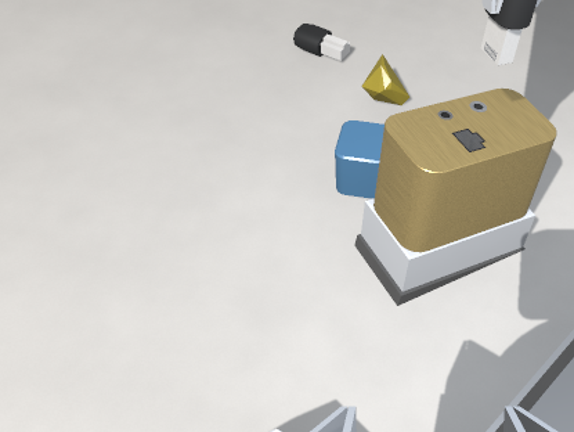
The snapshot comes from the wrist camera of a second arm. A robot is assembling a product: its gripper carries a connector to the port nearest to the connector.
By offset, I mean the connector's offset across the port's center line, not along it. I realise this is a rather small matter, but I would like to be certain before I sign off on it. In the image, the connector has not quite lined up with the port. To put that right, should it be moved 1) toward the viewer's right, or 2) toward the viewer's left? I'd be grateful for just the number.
2
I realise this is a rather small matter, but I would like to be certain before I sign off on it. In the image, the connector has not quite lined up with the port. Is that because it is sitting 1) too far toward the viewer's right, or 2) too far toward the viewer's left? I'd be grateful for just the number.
1
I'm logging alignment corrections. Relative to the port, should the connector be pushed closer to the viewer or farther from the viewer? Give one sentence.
It should be pushed farther from the viewer.
